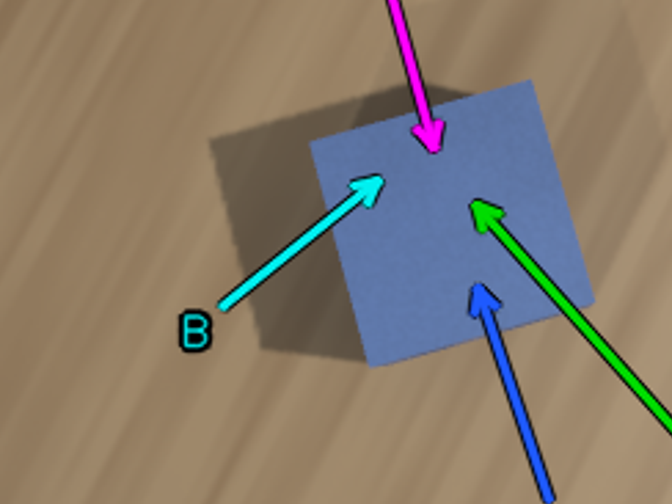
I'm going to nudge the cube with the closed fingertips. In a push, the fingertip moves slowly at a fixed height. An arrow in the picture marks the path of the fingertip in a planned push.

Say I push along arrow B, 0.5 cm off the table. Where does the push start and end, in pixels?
From [223, 306] to [377, 180]

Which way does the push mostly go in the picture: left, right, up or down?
right

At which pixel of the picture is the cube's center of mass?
[456, 228]

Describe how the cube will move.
It slides, and turns clockwise by about 25° (seen from above).
